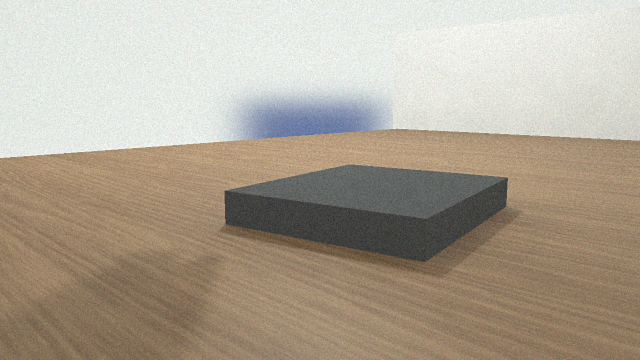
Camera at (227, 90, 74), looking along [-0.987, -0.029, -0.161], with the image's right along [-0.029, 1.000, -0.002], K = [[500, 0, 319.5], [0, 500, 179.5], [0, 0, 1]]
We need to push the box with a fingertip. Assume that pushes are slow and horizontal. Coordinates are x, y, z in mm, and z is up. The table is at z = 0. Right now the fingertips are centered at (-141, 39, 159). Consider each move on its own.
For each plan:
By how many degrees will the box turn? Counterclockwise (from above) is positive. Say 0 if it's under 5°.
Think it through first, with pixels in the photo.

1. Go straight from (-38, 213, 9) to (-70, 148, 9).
Center of mass: (376, 199)
Path: (563, 220) to (431, 207)
Looking along the push, its line passes 1 mm left of the center of mass.
That leaves almost no lever to turn it.
Answer: 0

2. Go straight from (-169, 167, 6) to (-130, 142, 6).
Center of mass: (376, 199)
Path: (431, 183) to (407, 192)
Looking along the push, its line passes 2 mm right of the center of mass.
That leaves almost no lever to turn it.
Answer: 0

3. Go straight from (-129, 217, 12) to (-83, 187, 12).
Center of mass: (376, 199)
Path: (512, 185) to (490, 197)
Looking along the push, its line passes 62 mm left of the center of mass.
Pushing on the left turns it clockwise.
Answer: -17

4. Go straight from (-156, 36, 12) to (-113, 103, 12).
Center of mass: (376, 199)
Path: (265, 178) to (354, 188)
Looking along the push, its line passes 15 mm left of the center of mass.
Pushing on the left turns it clockwise.
Answer: -7

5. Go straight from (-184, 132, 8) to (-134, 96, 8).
Center of mass: (376, 199)
Path: (386, 179) to (343, 189)
Looking along the push, its line passes 45 mm right of the center of mass.
Pushing on the right turns it counterclockwise.
Answer: 18
